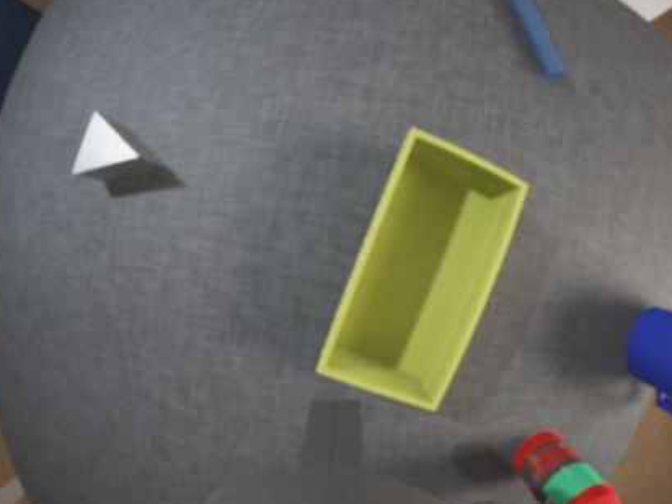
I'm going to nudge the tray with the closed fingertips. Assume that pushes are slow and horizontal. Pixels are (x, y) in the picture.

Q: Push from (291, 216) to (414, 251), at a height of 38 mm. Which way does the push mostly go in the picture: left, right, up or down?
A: right

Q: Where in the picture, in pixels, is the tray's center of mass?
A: (418, 271)

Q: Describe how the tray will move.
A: It slides, and turns clockwise by about 5° (seen from above).
